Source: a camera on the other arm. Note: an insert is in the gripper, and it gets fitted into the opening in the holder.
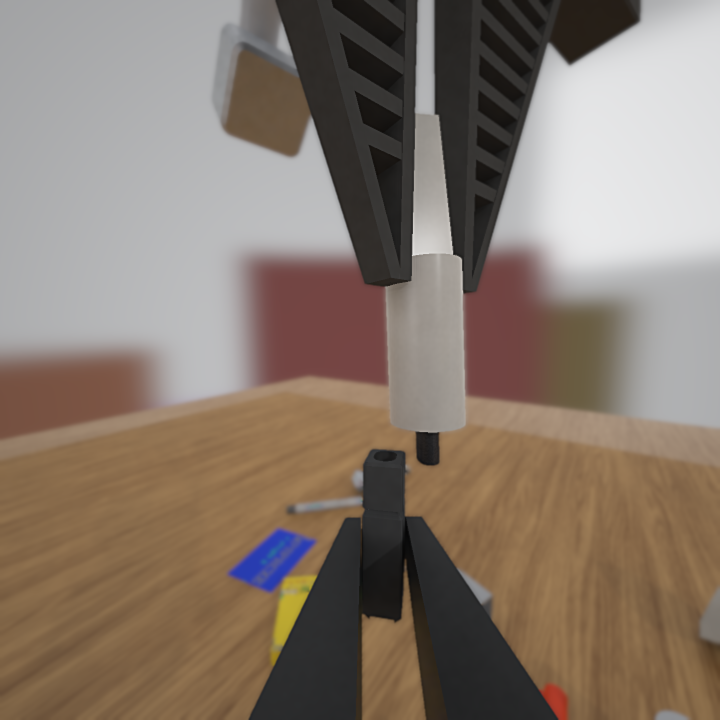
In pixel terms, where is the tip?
[427, 461]
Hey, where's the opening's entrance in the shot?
[385, 455]
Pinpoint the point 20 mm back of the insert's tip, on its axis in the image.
[423, 323]
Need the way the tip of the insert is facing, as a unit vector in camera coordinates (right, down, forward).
[0.04, 1.00, 0.04]
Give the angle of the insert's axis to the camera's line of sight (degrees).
71
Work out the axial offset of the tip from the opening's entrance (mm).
0.2
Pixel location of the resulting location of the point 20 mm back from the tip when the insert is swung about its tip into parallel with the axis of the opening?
[429, 323]
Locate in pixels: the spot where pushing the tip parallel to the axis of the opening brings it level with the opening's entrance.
[427, 462]
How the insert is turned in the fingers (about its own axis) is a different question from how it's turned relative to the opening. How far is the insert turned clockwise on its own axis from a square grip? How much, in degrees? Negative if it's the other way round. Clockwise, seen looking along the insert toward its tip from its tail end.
26
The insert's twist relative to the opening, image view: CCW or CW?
CCW
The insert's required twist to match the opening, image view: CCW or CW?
CW
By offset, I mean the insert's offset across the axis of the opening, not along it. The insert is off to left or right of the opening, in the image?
Right
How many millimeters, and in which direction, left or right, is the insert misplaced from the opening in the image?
6.4 mm, right
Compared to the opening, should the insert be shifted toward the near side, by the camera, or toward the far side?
Toward the far side, 1.9 mm.
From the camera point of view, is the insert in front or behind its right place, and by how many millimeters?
In front, 1.9 mm
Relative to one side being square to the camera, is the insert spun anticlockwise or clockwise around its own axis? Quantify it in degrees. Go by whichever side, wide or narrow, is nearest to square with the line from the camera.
21° anticlockwise
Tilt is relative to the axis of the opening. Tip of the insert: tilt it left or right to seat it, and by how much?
Left by 2°
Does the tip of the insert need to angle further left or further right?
Further left
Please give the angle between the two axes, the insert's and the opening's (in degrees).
2
